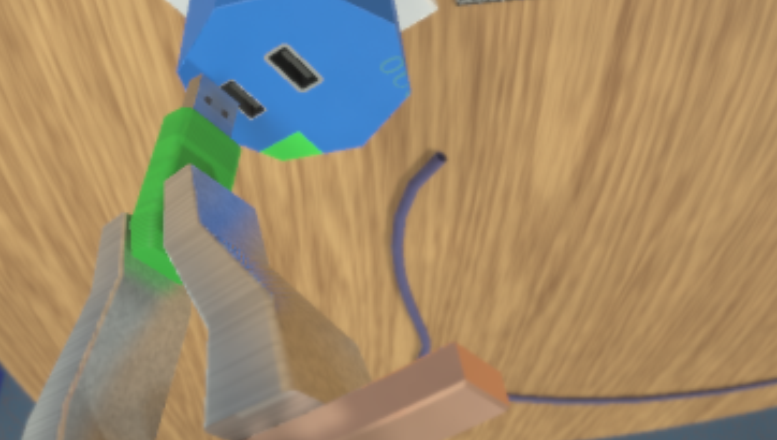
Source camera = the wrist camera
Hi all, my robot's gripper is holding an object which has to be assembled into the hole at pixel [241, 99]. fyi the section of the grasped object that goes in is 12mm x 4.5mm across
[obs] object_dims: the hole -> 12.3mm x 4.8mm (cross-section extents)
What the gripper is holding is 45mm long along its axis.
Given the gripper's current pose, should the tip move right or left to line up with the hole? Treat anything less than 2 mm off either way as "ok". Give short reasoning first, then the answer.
Tip at [214, 91], hole at [241, 99]
Gap along the axis ≈ 5.0 mm
Pushed straight in, it lands at [216, 77]
Its miss has a component of 27.4 px left
Scale that way ≈ 4.3 px/mm
Offset = 27.4 / 4.3 = 6.4 mm
So: right
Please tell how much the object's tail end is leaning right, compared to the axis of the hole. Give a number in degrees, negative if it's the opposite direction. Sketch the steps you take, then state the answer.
Tip at [214, 91]
30 mm back along its center line: [184, 202]
If it were straight, that would be at [202, 196]
The difference has a component of 17.5 px left
At about 5.04 px/mm, that's 17.5 / 5.04 = 3.5 mm
Its tail end leans asin(3.5 / 30) = 7° that way, so its tip points right
So: -7
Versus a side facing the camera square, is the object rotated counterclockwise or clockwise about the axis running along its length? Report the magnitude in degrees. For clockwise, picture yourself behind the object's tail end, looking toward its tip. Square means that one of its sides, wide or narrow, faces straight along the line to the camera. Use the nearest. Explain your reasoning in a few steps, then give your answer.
Across its tip, its midline runs from [195, 76] to [232, 106]
Square to the camera, that would run from [189, 84] to [240, 98]
So it's rolled about 35° clockwise
So: clockwise, 35°
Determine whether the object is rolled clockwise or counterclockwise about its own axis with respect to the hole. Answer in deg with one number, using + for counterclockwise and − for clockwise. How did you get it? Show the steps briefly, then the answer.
Across its tip, its midline runs from [195, 76] to [232, 106]
Matched to the hole, that would run from [196, 75] to [232, 107]
So it's rolled about 2° counterclockwise
So: 2
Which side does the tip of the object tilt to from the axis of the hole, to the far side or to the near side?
near side
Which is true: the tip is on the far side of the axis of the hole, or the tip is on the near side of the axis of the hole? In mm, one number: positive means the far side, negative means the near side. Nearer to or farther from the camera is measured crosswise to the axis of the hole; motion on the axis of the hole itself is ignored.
-6.4
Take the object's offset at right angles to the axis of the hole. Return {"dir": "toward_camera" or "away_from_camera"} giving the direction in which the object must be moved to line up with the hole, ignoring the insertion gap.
{"dir": "away_from_camera"}
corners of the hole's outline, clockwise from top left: [216, 89], [232, 79], [266, 109], [251, 118]
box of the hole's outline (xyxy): [216, 79, 266, 118]
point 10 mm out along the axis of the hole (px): [239, 130]
